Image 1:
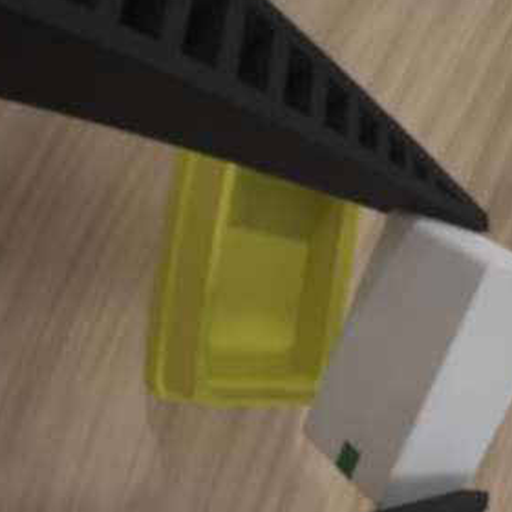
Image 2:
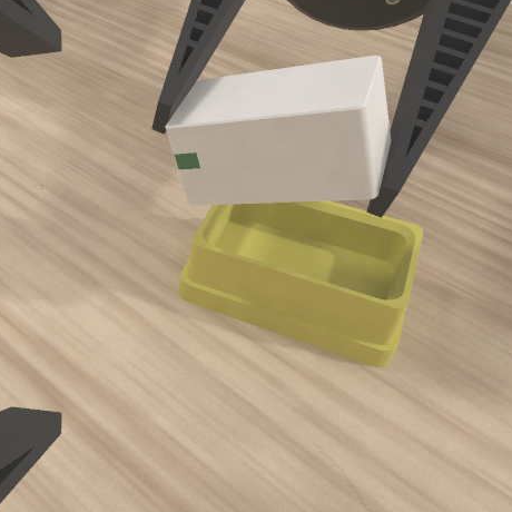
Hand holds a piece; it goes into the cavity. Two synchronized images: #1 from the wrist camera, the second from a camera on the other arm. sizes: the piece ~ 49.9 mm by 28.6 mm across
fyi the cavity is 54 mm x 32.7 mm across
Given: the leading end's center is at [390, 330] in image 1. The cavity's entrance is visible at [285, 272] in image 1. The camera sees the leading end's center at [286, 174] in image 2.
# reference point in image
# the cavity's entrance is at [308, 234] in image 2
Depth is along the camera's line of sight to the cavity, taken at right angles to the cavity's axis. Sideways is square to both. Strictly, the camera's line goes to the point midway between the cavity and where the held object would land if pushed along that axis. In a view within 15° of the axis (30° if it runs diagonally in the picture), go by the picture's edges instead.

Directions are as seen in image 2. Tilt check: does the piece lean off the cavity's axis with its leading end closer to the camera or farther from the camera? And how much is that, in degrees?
1 degree closer

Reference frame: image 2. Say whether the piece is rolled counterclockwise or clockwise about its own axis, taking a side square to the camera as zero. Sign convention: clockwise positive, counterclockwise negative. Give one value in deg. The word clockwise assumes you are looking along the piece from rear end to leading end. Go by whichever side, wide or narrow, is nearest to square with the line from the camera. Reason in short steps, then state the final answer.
Across its leading end, its midline runs from [203, 179] to [383, 169]
Square to the camera, that would run from [199, 193] to [382, 154]
So it's rolled about 18° clockwise
Answer: 18

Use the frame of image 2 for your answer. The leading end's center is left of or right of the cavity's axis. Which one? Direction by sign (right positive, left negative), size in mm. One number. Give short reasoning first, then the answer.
Leading end at [286, 174], cavity at [308, 234]
Gap along the axis ≈ 25.8 mm
Pushed straight in, it lands at [269, 244]
Its miss has a component of 34.9 px left
Scale that way ≈ 3.48 px/mm
Offset = 34.9 / 3.48 = 10.0 mm
Answer: -10.0

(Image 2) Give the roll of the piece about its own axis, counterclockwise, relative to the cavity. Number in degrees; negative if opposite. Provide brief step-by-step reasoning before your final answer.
Across its leading end, its midline runs from [203, 179] to [383, 169]
Matched to the cavity, that would run from [203, 178] to [383, 170]
So it's rolled about 1° counterclockwise
Answer: 1

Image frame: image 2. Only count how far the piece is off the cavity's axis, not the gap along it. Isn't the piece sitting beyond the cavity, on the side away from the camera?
No

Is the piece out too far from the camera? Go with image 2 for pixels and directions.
No

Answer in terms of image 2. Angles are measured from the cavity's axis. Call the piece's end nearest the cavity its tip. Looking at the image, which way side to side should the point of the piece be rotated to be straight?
Left

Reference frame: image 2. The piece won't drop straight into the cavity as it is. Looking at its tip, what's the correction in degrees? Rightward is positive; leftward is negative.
-21°
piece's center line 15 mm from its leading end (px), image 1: [438, 366]
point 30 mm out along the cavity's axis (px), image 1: [378, 280]
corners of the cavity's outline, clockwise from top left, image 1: [248, 137], [356, 175], [322, 391], [208, 389]
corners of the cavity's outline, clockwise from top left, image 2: [237, 182], [410, 230], [394, 298], [205, 239]
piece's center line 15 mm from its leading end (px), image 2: [277, 127]
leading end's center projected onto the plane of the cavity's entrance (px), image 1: [312, 317]

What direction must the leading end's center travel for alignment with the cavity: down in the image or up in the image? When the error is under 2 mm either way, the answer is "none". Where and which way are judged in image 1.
up
